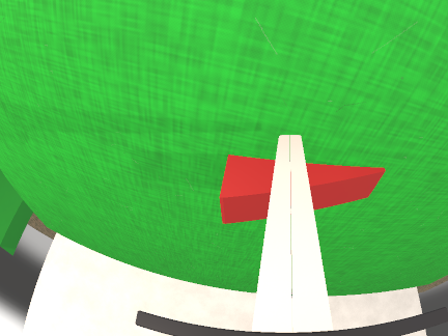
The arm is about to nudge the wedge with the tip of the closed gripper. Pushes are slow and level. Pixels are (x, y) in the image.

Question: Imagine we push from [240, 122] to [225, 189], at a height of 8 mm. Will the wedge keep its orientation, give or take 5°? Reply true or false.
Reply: false
